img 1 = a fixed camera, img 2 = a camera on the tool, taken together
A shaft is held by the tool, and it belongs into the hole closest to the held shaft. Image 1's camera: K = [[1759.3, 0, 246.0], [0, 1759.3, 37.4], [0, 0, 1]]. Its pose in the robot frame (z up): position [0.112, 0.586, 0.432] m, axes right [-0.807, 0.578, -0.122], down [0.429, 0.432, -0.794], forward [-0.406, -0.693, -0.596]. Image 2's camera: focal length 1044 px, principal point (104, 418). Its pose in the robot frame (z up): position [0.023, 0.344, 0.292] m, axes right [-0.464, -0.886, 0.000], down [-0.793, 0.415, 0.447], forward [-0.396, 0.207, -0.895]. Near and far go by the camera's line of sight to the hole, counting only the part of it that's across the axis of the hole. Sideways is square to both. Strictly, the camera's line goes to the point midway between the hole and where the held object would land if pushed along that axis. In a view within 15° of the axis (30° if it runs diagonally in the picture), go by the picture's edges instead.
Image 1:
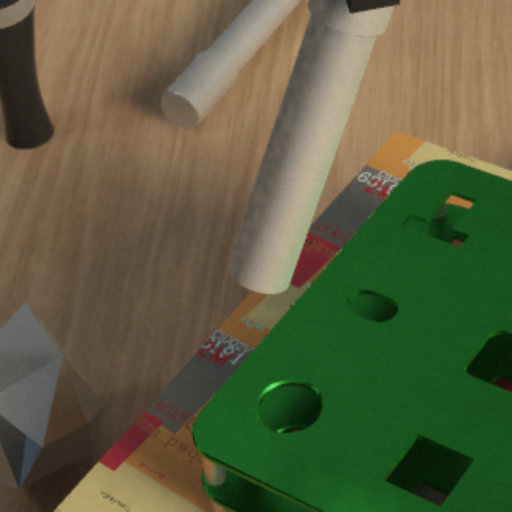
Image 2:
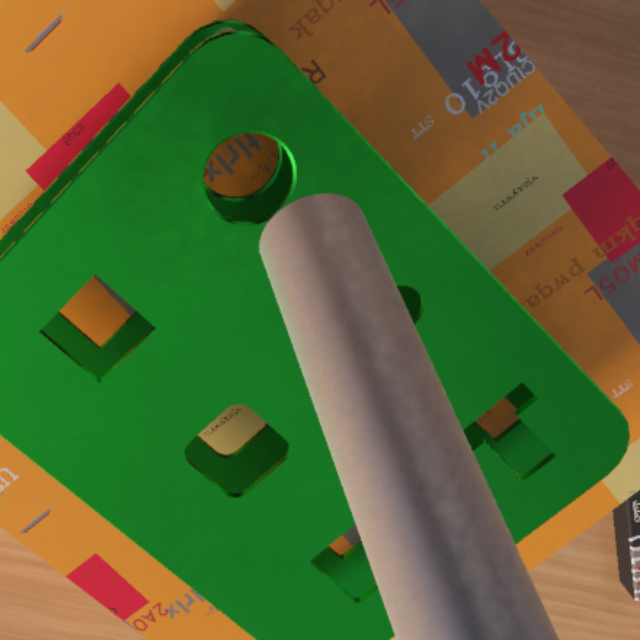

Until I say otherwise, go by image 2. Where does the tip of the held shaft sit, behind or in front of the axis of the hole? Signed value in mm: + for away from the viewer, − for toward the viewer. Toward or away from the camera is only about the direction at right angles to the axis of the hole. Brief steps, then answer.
Image 2: leading end at (311, 236), hole at (248, 179)
Image 1: leading end at (258, 274), hole at (289, 405)
Let g be the gap along the axis, d the offset away from image 2's camera, and s the offset to the right in image 2
s ≈ 4.0 mm
In image 2 it looks 10.8 mm out along the axis: 0.27 g + 0.96 d - 0.04 s = 10.8
In image 1 it looks 29.4 mm out along the axis: 0.66 g + 0.42 d + 0.62 s = 29.4
Solving: g = 40.8 mm, d = -0.1 mm
=> -0.1
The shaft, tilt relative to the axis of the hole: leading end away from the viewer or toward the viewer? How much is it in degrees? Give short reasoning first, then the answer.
Leading end at (311, 236)
50 mm back along its center line: (439, 552)
If it were straight, that would be at (408, 394)
The difference has a component of 184.0 px away from the viewer
At about 8.59 px/mm, that's 184.0 / 8.59 = 21.4 mm
Its back end leans asin(21.4 / 50) = 25° that way, so its leading end points toward the viewer
=> 25° toward
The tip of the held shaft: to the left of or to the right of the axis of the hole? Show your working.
Leading end at (311, 236), hole at (248, 179)
Gap along the axis ≈ 40.7 mm
Pushed straight in, it lands at (269, 166)
Its miss has a component of 23.9 px to the right
Scale that way ≈ 6.06 px/mm
Offset = 23.9 / 6.06 = 3.9 mm
=> right
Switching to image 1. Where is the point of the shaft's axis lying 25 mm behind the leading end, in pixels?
(290, 180)
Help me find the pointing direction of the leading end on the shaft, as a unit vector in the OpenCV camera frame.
[-0.28, 0.87, 0.40]
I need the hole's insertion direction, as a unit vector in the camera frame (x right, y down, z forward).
[0.12, 0.79, 0.60]
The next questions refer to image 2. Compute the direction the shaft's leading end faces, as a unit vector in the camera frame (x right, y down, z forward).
[-0.15, -0.77, 0.62]
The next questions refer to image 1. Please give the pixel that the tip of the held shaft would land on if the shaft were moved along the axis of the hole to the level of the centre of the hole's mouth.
(278, 397)
